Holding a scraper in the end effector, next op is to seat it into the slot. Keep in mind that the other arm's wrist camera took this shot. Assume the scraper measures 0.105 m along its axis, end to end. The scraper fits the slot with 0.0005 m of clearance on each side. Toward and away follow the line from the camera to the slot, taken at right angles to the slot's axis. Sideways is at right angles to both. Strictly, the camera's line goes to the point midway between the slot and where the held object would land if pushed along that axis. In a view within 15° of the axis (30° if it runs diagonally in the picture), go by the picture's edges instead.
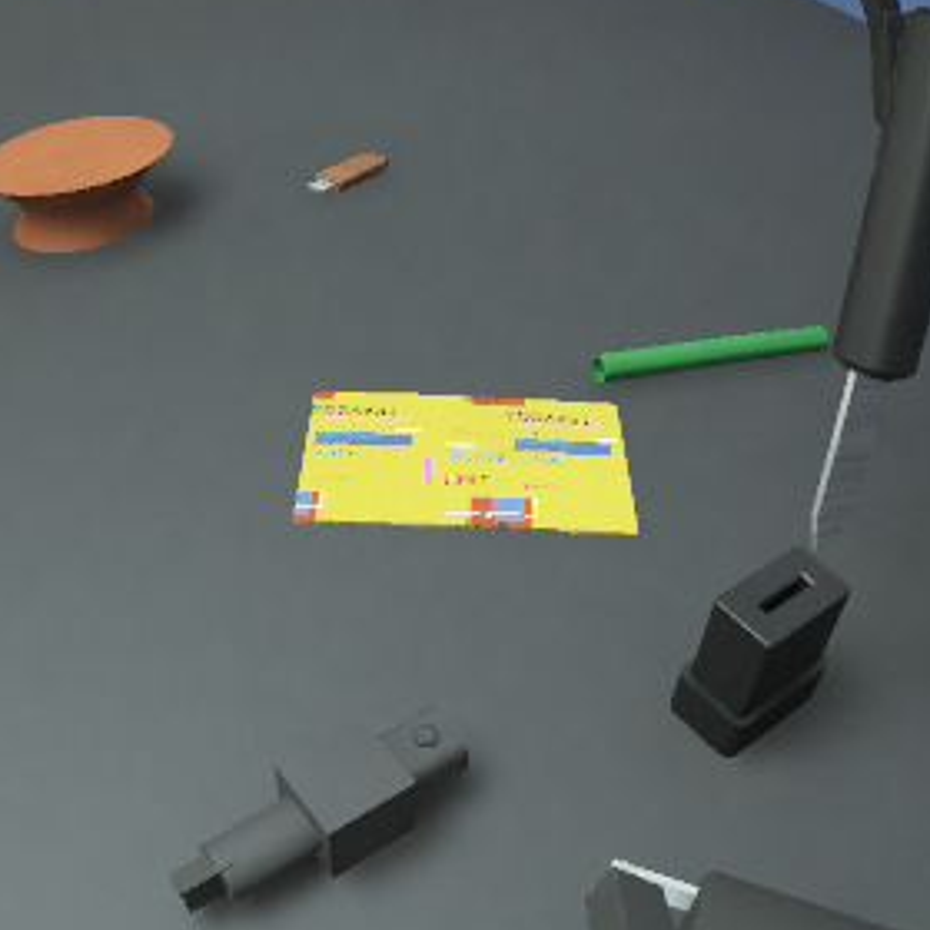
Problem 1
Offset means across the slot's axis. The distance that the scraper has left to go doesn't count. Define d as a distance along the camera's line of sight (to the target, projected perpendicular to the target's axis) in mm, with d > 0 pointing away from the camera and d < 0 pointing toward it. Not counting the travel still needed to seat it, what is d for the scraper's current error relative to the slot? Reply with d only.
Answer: 7
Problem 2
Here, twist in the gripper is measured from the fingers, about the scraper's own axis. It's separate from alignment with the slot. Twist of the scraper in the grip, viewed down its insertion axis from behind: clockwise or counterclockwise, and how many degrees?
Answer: Counterclockwise 20°
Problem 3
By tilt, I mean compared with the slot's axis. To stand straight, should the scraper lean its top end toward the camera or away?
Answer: toward
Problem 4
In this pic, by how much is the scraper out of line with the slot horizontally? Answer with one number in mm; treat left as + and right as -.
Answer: -3 mm
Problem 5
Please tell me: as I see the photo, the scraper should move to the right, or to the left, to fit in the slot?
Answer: To the left
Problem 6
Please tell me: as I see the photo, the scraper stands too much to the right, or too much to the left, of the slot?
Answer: Too much to the right
